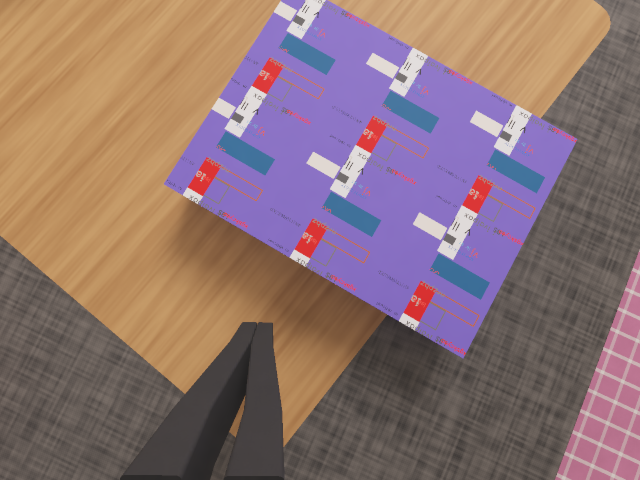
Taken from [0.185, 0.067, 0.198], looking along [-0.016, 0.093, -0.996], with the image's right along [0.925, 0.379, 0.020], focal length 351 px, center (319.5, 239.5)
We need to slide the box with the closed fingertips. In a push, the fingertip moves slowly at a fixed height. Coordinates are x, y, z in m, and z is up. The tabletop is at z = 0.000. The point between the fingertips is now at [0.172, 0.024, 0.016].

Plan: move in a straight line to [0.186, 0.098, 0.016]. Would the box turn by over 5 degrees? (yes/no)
no

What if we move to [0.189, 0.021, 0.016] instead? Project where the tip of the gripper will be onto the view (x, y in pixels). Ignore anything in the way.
[285, 360]

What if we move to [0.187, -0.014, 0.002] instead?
[259, 414]

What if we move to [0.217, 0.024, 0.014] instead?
[340, 374]
